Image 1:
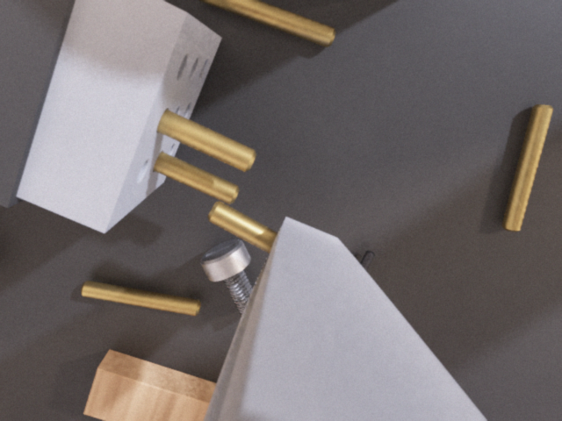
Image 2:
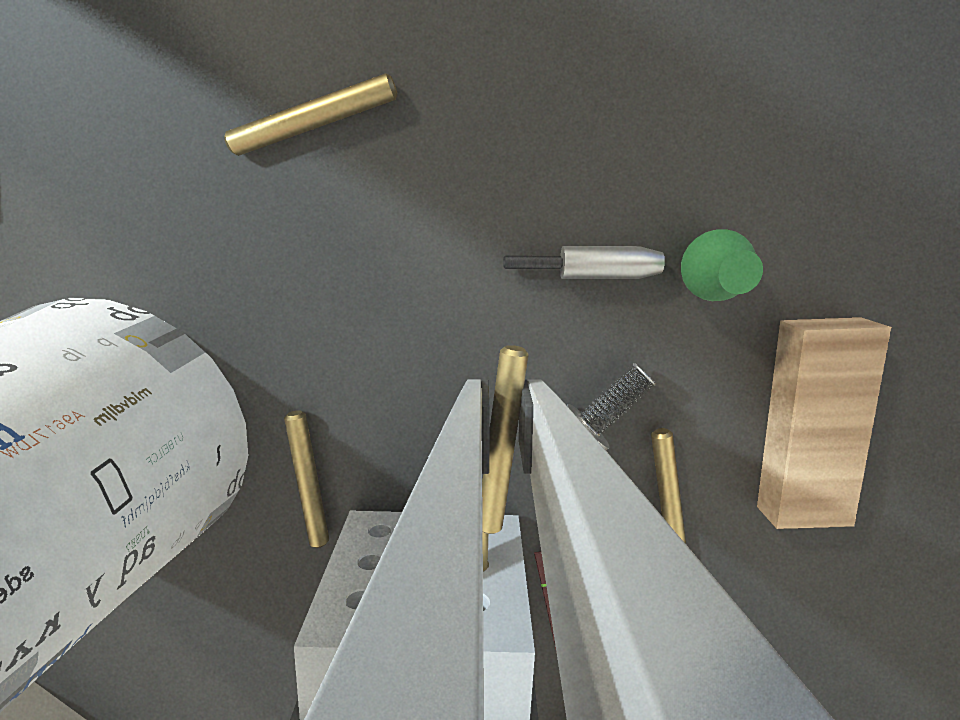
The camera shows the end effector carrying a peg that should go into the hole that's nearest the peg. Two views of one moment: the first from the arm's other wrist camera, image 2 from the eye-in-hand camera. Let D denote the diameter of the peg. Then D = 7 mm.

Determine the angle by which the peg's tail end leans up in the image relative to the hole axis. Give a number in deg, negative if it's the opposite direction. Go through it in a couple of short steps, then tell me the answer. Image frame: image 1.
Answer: Leading end at (211, 209)
20 mm back along its center line: (267, 240)
If it were straight, that would be at (270, 235)
The difference has a component of 5.2 px down in the image
At about 3.19 px/mm, that's 5.2 / 3.19 = 1.6 mm
Its tail end leans asin(1.6 / 20) = 5° that way, so its leading end points up in the image
So: -5

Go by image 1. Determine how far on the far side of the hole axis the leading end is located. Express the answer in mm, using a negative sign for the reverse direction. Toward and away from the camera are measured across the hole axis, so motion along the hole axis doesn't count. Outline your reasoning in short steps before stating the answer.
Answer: Image 1: leading end at (211, 209), hole at (143, 171)
Image 2: leading end at (489, 528), hole at (475, 602)
Let g be the gap along the axis, d the offset away from image 1's camera, and s the offset downward in image 1
s ≈ 2.3 mm
In image 1 it looks 22.8 mm out along the axis: 0.98 g + 0.19 d = 22.8
In image 2 it looks 18.1 mm out along the axis: 0.76 g + 0.62 d - 0.2 s = 18.1
Solving: g = 22.9 mm, d = 1.9 mm
So: +1.9

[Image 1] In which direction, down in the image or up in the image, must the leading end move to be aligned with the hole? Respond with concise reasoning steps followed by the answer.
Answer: Leading end at (211, 209), hole at (143, 171)
Gap along the axis ≈ 22.8 mm
Pushed straight in, it lands at (141, 178)
Its miss has a component of 7.8 px down in the image
Scale that way ≈ 3.35 px/mm
Offset = 7.8 / 3.35 = 2.3 mm
So: up
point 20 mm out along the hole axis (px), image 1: (205, 198)
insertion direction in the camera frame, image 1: [-0.90, -0.41, -0.12]
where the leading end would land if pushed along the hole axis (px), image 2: (486, 598)

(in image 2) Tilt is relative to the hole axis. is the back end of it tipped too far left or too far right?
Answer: right

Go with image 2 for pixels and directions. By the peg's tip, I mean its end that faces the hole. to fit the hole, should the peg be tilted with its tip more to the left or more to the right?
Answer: right
